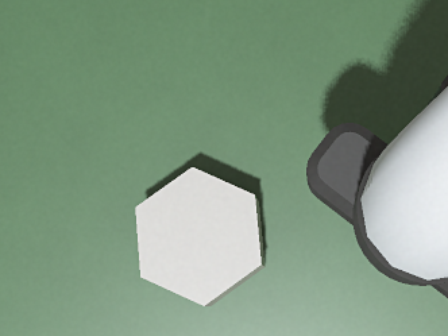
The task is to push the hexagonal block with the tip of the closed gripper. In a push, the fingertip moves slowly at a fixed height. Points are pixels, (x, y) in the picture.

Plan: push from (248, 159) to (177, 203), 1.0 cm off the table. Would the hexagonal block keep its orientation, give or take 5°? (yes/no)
no
